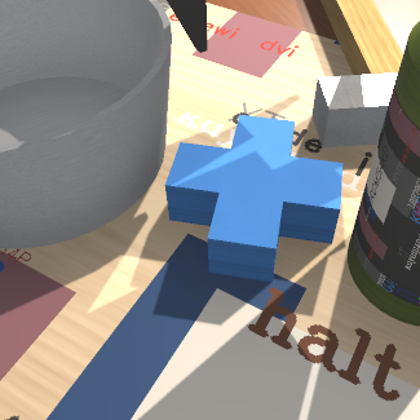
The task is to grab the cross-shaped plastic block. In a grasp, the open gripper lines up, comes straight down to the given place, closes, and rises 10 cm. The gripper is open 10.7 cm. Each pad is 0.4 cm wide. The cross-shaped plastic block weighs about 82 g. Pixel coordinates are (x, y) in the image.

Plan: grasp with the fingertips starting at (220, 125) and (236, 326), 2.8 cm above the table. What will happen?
The fingers miss it, and close on air.
